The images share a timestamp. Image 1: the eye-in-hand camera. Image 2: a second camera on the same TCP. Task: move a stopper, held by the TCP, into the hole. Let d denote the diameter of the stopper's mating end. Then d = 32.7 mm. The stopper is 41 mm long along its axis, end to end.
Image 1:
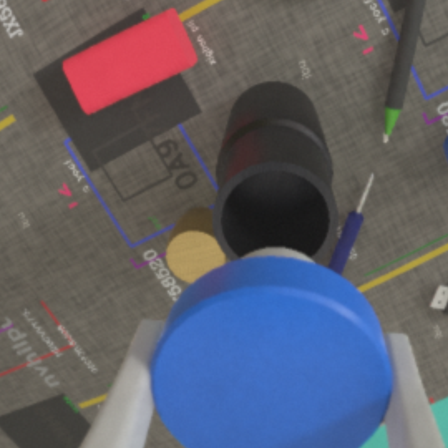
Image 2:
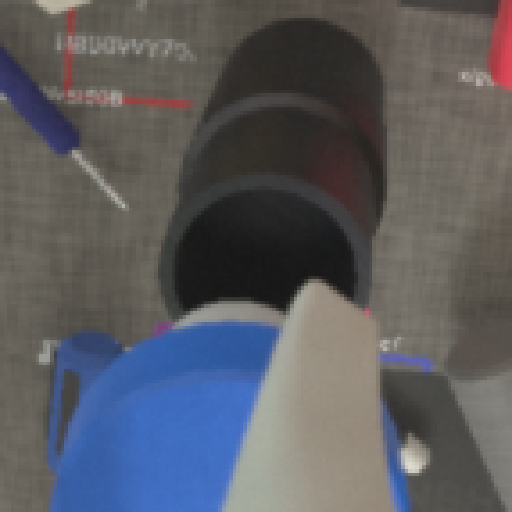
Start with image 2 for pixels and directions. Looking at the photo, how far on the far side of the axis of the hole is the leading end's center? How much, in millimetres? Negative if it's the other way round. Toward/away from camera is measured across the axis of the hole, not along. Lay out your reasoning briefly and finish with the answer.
Image 2: leading end at x=236, y=381, hole at x=264, y=276
Image 1: leading end at x=275, y=296, hole at x=275, y=222
Let g be the gap along the axis, d the offset away from image 2's camera, and s the offset to the right in image 2
s ≈ -1.4 mm
In image 2 it looks 16.2 mm out along the axis: 0.41 g + 0.91 d + 0.01 s = 16.2
In image 1 it looks 18.4 mm out along the axis: 0.41 g - 0.31 d - 0.86 s = 18.4
Solving: g = 41.3 mm, d = -0.8 mm
Final answer: -0.8
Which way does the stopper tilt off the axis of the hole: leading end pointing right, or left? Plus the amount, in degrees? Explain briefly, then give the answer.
Leading end at x=236, y=381
20 mm back along its center line: x=233, y=449
If it were straight, that would be at x=223, y=449
The difference has a component of 9.7 px right
At about 7.18 px/mm, that's 9.7 / 7.18 = 1.4 mm
Its back end leans asin(1.4 / 20) = 4° that way, so its leading end points left
Final answer: 4° left
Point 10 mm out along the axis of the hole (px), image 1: x=275, y=235
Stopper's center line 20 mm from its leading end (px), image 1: x=273, y=338
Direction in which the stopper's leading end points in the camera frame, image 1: [0.01, -0.22, 0.98]
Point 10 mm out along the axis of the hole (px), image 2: x=260, y=299
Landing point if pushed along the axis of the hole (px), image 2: x=258, y=271
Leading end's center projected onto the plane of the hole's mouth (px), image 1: x=274, y=226
